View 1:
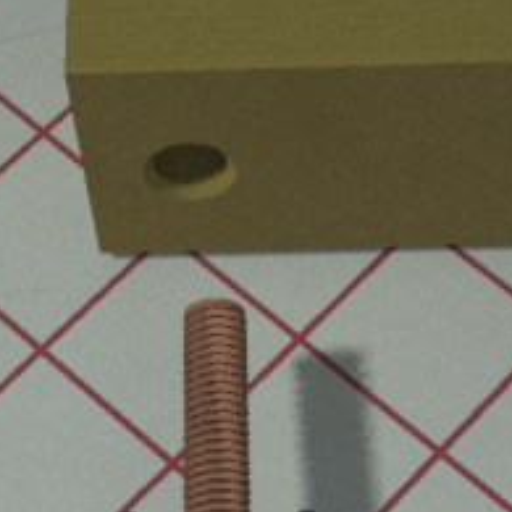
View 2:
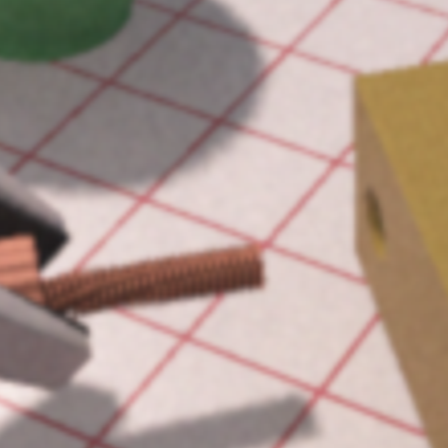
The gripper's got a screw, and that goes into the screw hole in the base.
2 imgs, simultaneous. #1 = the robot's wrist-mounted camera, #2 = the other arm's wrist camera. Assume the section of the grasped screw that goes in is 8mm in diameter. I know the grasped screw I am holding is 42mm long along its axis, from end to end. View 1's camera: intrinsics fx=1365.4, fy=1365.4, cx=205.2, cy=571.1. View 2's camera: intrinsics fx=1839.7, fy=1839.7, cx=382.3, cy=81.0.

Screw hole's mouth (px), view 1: [189, 172]
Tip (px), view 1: [214, 313]
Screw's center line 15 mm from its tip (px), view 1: [216, 421]
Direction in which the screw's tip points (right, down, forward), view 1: [-0.01, -0.93, 0.36]
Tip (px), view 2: [260, 265]
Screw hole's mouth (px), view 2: [375, 222]
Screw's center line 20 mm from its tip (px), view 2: [132, 285]
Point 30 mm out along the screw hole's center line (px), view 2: [188, 257]
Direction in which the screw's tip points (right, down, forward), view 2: [0.96, -0.13, 0.24]
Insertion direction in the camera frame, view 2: [0.96, -0.16, 0.21]
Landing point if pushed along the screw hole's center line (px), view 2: [380, 243]
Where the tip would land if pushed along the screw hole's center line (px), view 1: [213, 180]

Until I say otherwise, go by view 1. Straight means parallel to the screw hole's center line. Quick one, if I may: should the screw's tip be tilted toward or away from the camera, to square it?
Toward
